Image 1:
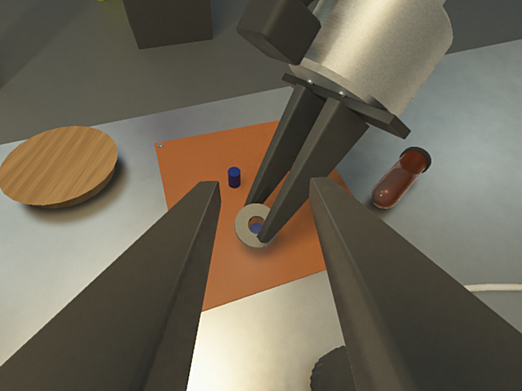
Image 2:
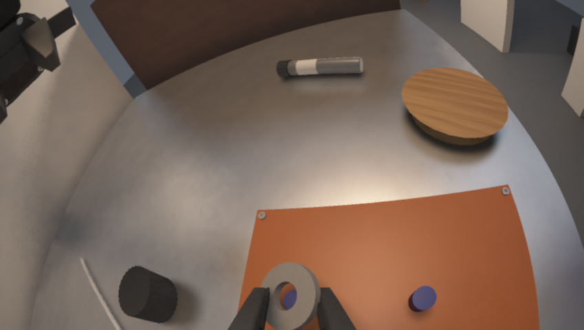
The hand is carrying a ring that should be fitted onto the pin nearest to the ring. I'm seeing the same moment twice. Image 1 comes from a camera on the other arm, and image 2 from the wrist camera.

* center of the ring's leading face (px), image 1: (255, 226)
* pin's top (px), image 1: (257, 229)
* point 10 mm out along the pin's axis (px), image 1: (257, 222)
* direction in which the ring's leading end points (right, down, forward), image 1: [-0.23, 0.32, 0.92]
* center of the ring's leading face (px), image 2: (290, 296)
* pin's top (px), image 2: (294, 300)
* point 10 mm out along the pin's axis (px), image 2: (287, 298)
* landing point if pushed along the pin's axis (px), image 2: (294, 298)
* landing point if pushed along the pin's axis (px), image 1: (255, 229)
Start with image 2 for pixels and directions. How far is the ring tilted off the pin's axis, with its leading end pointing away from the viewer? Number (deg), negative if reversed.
-17
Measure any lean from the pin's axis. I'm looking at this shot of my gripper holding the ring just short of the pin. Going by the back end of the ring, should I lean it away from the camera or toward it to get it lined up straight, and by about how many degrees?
Toward the camera, 17°
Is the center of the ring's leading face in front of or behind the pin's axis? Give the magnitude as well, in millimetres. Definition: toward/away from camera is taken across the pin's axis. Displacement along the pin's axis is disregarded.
behind, 0.6 mm
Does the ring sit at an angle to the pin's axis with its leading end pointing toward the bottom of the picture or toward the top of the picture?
up
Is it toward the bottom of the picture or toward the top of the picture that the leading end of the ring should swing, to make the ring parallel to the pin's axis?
down
